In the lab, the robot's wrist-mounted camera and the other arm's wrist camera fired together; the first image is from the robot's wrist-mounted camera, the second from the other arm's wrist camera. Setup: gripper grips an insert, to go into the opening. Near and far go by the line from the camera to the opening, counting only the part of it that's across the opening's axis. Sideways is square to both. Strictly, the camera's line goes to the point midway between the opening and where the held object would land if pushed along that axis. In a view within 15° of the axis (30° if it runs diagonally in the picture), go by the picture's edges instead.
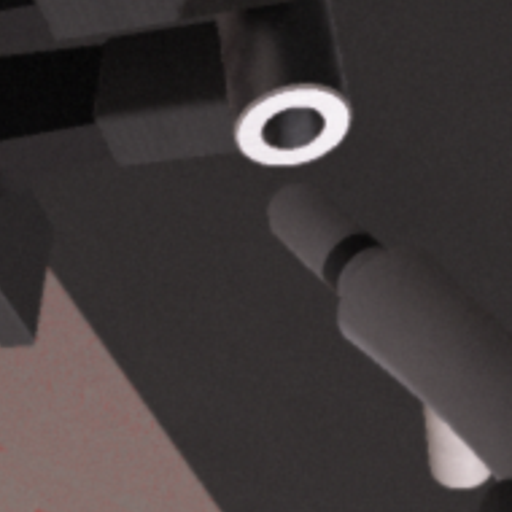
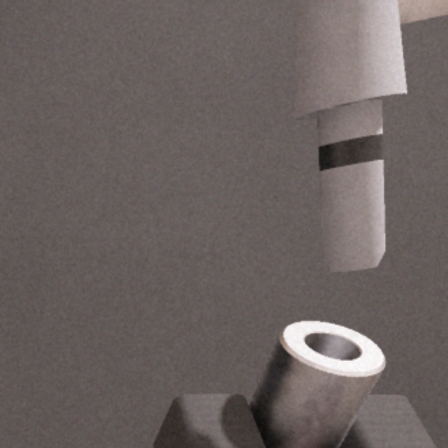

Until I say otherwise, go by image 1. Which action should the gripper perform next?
Tilt the insert's back end 25° left and 15° away from the camera, pivoting on its leading end. Move the insert 1.7 mm right and 2.7 mm away from the camera. Then slide it straight in.
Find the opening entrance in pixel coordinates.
[293, 128]
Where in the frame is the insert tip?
[287, 203]
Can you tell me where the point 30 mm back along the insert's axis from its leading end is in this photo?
[482, 383]
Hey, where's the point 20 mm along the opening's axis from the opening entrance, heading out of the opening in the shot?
[322, 297]
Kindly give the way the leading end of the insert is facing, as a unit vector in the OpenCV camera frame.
[-0.40, -0.64, 0.66]
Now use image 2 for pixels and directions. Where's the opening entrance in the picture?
[332, 345]
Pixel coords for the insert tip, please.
[354, 268]
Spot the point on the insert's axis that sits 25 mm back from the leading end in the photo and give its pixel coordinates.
[345, 18]
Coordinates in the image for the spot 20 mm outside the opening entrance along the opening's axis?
[414, 179]
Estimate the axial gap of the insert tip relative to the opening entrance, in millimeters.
10.7 mm
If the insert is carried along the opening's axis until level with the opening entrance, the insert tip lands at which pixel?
[314, 351]
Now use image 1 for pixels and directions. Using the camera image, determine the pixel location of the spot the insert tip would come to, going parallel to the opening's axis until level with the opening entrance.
[272, 115]
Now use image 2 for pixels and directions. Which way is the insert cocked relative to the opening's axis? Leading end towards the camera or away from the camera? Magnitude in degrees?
towards, 16°
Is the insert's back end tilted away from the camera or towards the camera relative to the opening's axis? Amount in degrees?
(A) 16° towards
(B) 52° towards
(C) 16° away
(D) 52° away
C
